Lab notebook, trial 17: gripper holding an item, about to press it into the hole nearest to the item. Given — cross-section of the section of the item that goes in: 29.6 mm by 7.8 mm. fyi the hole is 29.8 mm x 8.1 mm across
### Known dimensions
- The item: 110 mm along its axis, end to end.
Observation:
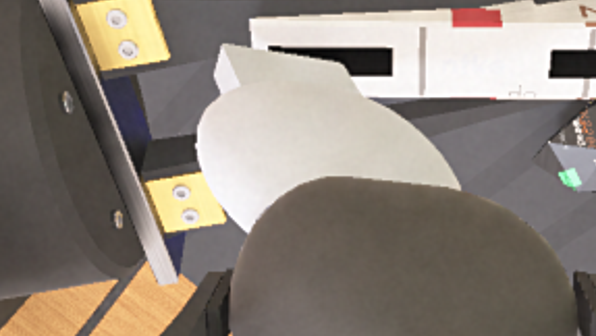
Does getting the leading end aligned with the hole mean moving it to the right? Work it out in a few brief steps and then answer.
Leading end at (278, 67), hole at (331, 61)
Gap along the axis ≈ 6.4 mm
Pushed straight in, it lands at (281, 54)
Its miss has a component of 50.6 px to the left
Scale that way ≈ 4.22 px/mm
Offset = 50.6 / 4.22 = 12.0 mm
So: Yes

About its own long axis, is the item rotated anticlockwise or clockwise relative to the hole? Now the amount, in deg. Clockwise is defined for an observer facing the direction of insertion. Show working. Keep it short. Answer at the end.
Across its leading end, its midline runs from (219, 58) to (333, 76)
Matched to the hole, that would run from (218, 77) to (336, 57)
So it's rolled about 20° clockwise
So: 20° clockwise

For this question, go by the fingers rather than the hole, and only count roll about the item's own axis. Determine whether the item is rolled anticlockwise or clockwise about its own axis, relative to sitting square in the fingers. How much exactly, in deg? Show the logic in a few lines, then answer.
Across its leading end, its midline runs from (219, 58) to (333, 76)
Square in the fingers, that would run from (218, 77) to (336, 58)
So it's rolled about 20° clockwise
So: 20° clockwise

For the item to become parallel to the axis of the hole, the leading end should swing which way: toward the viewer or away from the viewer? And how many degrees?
5° toward

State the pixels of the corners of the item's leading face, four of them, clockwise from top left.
(223, 43), (338, 62), (329, 89), (216, 72)

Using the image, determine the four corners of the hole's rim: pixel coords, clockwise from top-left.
(267, 46), (393, 47), (393, 77), (270, 76)

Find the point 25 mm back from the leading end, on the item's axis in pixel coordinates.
(306, 120)

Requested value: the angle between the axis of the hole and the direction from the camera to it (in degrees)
29

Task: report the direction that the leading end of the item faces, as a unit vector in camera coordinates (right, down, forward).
[-0.35, -0.57, 0.75]

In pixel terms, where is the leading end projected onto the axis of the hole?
(329, 75)

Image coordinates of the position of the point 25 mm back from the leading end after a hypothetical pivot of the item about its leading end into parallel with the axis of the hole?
(265, 124)
